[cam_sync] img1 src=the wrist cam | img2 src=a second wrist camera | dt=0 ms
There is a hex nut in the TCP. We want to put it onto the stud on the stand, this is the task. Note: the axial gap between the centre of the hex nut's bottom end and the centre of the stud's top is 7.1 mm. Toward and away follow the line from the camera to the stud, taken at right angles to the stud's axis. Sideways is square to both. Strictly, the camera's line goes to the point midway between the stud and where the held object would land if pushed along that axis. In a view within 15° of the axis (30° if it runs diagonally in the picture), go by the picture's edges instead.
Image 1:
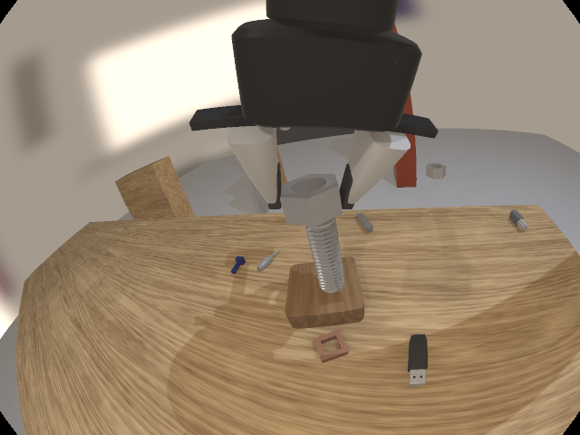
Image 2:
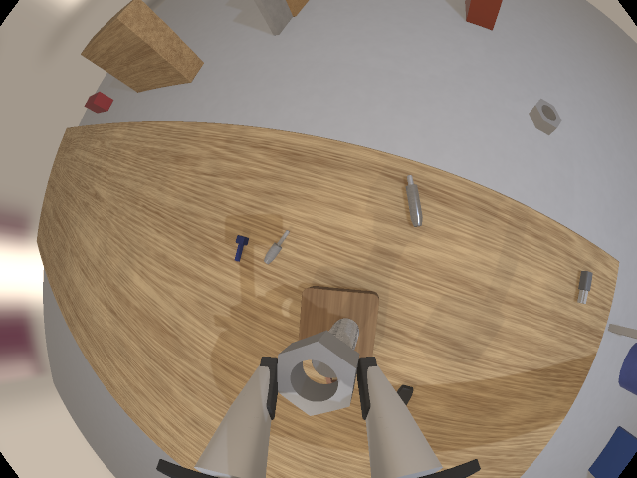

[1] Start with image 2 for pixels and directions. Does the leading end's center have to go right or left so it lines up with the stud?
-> right
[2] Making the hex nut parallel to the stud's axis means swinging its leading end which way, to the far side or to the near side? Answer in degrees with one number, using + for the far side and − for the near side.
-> 0.0
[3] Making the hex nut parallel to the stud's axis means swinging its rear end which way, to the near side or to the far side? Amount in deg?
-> 0.0 degrees
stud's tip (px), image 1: [319, 218]
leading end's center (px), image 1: [314, 210]
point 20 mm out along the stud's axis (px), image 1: [314, 193]
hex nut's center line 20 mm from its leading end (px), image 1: [308, 185]
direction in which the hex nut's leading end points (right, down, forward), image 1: [0.24, 0.85, 0.48]
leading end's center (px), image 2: [323, 366]
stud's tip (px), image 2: [329, 361]
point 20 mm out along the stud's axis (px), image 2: [322, 376]
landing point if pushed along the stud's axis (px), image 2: [325, 361]
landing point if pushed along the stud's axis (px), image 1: [316, 219]
